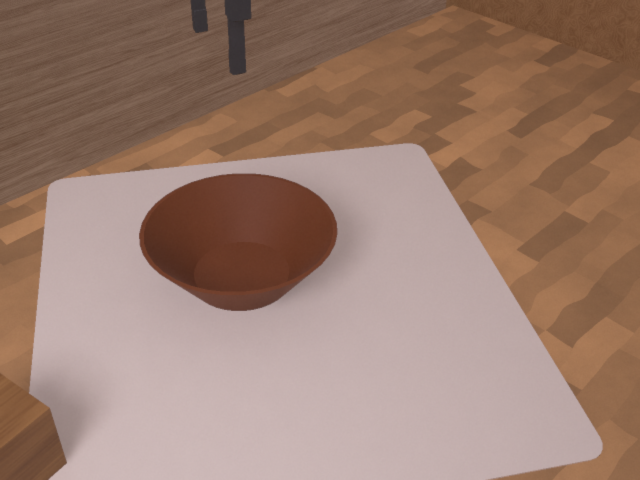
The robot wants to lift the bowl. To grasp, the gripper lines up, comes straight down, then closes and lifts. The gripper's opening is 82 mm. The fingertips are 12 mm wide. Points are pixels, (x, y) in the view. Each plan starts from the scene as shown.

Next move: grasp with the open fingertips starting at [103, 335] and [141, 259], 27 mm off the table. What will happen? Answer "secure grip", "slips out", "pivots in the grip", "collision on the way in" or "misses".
collision on the way in

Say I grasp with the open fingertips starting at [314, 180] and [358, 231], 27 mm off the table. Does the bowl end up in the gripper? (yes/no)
no
